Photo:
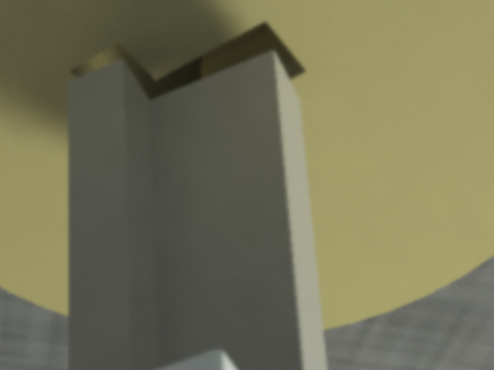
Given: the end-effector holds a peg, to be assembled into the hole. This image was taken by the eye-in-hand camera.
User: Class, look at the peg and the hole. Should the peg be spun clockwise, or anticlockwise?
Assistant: anticlockwise

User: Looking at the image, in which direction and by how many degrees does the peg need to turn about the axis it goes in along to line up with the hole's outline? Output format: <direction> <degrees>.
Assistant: counterclockwise 10.9

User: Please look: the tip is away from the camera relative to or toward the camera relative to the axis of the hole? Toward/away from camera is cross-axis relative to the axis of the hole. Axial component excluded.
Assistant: Toward

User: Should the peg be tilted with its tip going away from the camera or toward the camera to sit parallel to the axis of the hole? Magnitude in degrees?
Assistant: 0.9° toward

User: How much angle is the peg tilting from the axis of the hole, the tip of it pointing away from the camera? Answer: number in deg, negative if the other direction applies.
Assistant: 0.9

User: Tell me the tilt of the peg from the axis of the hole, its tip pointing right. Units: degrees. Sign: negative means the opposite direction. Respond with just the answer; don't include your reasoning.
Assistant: -5.2
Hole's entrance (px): [203, 89]
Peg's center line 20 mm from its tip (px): [204, 242]
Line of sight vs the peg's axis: 44.6°
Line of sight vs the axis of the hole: 44.6°
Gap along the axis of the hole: 3.9 mm
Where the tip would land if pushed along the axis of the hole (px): [198, 83]
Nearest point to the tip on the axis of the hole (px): [202, 114]
